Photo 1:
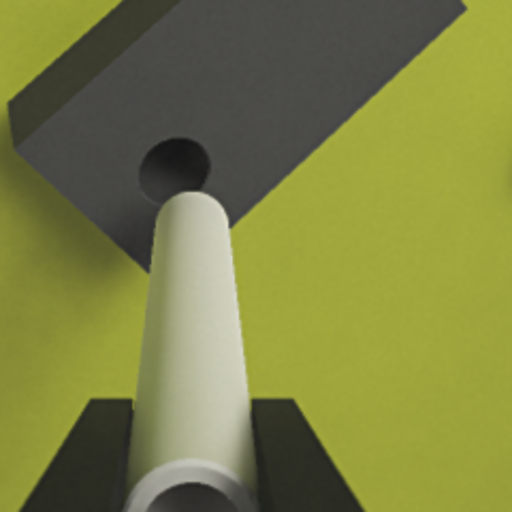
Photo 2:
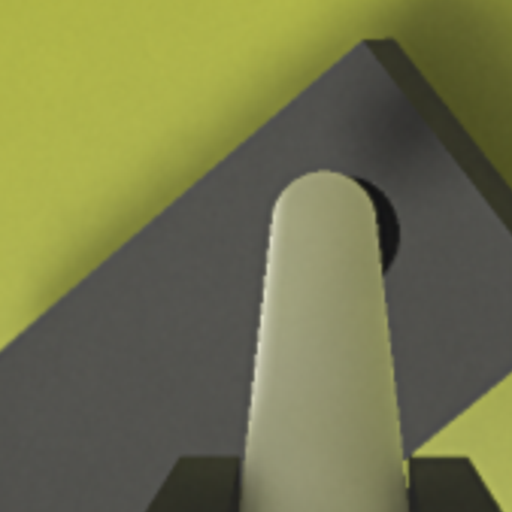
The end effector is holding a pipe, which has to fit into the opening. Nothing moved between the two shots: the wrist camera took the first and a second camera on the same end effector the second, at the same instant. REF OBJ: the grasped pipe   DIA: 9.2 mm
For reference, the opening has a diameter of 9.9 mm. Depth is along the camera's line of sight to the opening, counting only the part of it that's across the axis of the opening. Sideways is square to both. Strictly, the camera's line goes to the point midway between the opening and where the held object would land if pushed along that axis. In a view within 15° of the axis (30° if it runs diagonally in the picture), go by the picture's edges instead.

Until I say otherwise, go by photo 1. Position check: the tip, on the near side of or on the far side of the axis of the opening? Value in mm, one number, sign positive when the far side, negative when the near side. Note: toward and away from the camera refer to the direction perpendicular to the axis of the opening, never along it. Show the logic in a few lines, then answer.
Photo 1: tip at (191, 228), opening at (174, 172)
Photo 2: tip at (324, 223), opening at (348, 230)
Let g be the gap along the axis, d the offset away from photo 1's camera, and s the offset to the right in photo 1
s ≈ -1.2 mm
In photo 1 it looks 6.9 mm out along the axis: 0.54 g + 0.84 d + 0.01 s = 6.9
In photo 2 it looks -1.7 mm across the axis (down is positive): -0.99 d - 0.16 s = -1.7
Solving: g = 9.8 mm, d = 1.9 mm
So: 1.9
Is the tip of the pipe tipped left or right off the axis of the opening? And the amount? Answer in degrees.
9° right
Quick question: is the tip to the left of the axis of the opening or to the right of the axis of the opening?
left
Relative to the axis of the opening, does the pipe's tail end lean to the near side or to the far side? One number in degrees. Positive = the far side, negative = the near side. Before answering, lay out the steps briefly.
Tip at (191, 228)
30 mm back along its center line: (191, 358)
If it were straight, that would be at (283, 414)
The difference has a component of 79.5 px to the near side
At about 8.76 px/mm, that's 79.5 / 8.76 = 9.1 mm
Its tail end leans asin(9.1 / 30) = 18° that way, so its tip points to the far side
So: -18
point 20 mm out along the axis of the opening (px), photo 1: (219, 261)
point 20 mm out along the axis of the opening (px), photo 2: (284, 273)
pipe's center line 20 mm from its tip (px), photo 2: (324, 333)
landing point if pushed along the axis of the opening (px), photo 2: (352, 206)
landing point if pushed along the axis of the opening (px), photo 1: (172, 187)
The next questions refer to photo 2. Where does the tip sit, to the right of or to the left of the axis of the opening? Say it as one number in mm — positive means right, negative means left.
0.4
